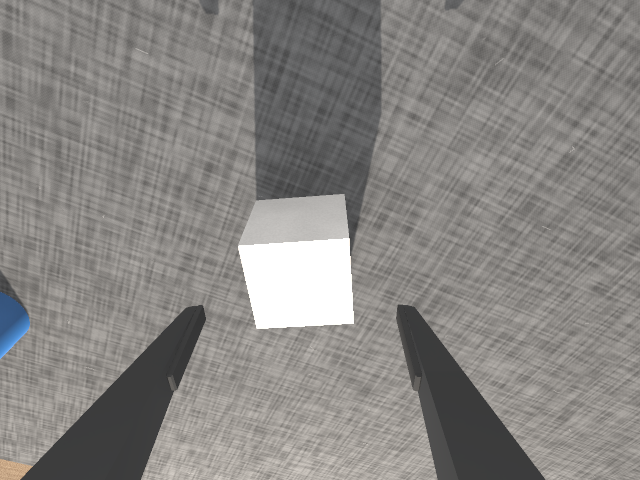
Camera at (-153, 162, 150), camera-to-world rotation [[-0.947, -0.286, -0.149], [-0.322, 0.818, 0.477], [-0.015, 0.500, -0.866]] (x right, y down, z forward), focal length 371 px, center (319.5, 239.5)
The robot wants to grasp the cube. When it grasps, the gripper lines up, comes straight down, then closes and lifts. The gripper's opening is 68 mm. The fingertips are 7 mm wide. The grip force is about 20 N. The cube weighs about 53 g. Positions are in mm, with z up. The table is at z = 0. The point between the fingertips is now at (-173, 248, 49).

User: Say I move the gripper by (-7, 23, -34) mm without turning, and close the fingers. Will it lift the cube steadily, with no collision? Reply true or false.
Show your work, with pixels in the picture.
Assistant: Open fingertips: (231, 302) and (376, 302)
Their height above the table: 14 mm
Way in: clear.
Between the pads: nothing. They close 4 mm to the side of it.
Answer: false

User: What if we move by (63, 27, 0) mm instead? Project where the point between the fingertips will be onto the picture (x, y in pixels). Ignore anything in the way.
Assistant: (111, 320)
